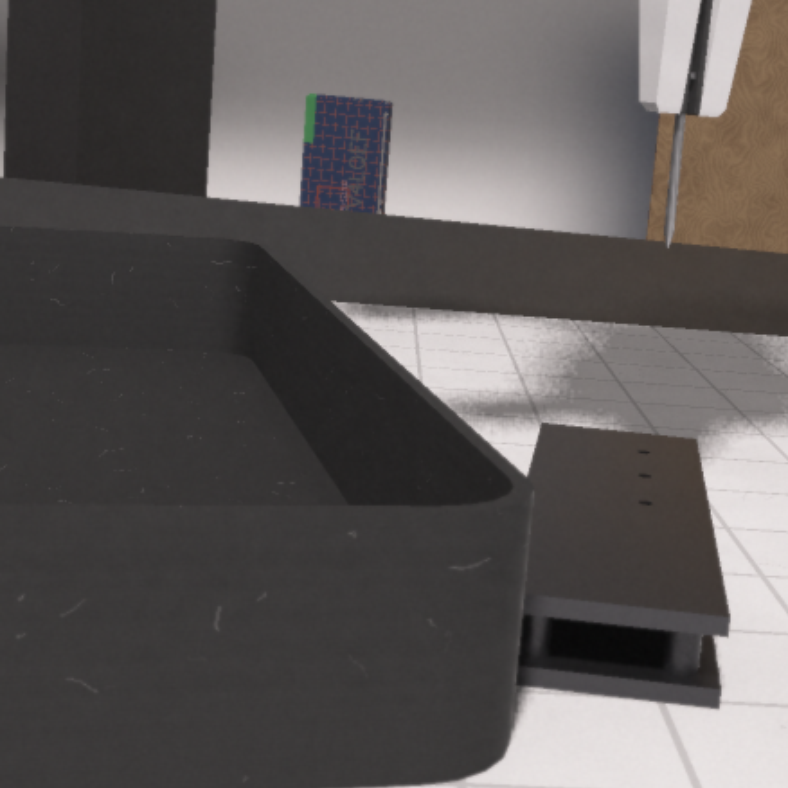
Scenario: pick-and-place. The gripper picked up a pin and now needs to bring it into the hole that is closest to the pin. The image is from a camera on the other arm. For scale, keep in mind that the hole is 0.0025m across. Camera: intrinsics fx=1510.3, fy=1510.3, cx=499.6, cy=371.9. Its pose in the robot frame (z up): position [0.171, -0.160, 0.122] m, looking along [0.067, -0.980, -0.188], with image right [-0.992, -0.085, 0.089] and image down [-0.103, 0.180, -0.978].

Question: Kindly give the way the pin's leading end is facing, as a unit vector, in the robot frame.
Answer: [-0.01, -0.01, -1.00]

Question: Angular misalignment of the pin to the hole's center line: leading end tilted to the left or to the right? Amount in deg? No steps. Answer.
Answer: 0.7 deg right

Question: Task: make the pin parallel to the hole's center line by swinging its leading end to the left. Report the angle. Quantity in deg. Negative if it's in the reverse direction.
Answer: +0.7

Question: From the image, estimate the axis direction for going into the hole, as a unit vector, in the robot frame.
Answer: [0.00, 0.00, -1.00]

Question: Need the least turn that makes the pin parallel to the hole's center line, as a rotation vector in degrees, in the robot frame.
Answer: [0, -1, 0]

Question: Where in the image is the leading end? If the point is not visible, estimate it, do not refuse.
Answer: [667, 248]

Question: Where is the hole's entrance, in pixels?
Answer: [644, 475]

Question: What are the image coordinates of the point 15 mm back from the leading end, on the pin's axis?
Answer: [675, 162]

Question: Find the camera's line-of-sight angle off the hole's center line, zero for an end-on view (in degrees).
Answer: 75.8

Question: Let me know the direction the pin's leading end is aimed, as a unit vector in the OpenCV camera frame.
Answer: [-0.08, 0.98, 0.19]

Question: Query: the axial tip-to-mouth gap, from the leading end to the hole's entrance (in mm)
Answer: 41.6

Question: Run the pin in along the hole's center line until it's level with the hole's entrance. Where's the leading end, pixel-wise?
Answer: [642, 475]

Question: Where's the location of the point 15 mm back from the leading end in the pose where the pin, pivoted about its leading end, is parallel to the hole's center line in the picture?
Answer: [676, 162]

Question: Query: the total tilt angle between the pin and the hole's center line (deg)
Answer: 0.7
